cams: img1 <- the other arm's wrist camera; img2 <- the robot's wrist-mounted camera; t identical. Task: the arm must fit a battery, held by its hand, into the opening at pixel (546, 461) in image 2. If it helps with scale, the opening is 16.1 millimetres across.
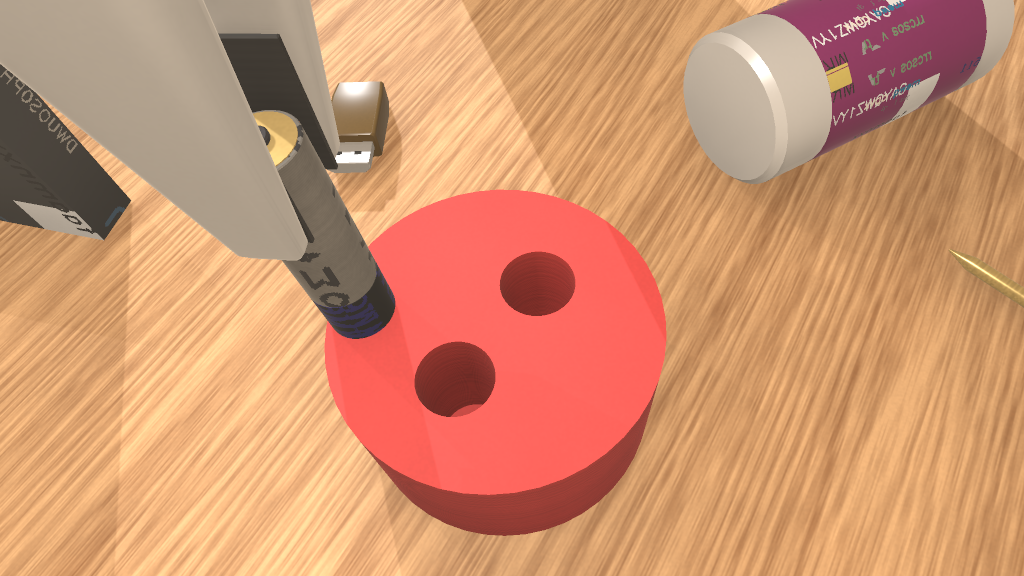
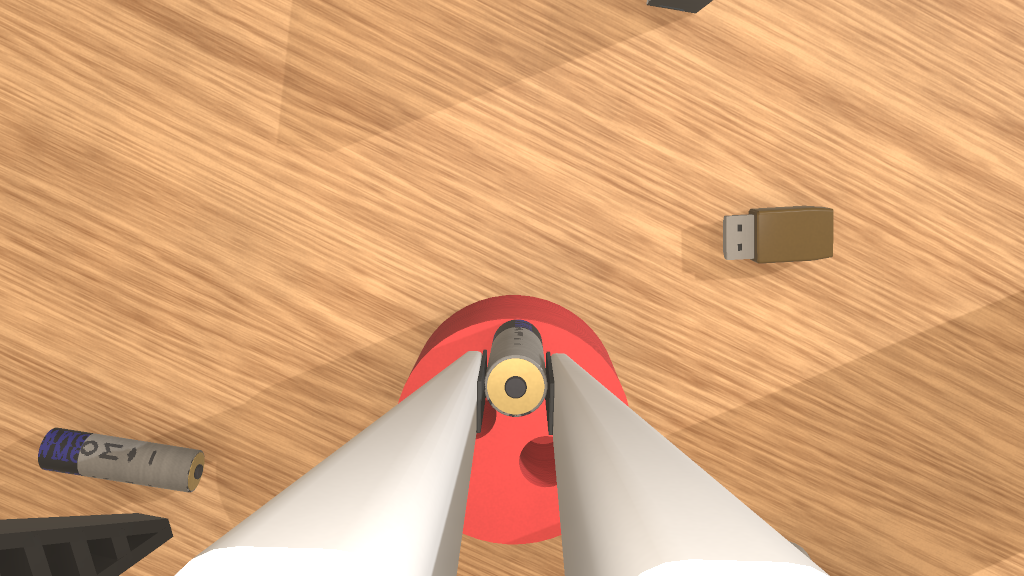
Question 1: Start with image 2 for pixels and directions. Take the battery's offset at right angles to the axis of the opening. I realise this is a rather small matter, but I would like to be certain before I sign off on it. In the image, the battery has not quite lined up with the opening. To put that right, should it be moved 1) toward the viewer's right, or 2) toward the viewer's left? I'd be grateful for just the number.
1
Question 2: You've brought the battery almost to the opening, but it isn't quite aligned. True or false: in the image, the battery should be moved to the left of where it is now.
False
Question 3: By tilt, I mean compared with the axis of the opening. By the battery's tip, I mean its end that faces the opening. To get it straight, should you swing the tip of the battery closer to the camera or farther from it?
closer
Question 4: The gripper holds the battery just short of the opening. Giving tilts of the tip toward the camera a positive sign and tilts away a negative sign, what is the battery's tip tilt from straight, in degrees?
-3°
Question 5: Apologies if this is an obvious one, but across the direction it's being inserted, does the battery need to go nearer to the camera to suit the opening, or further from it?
further
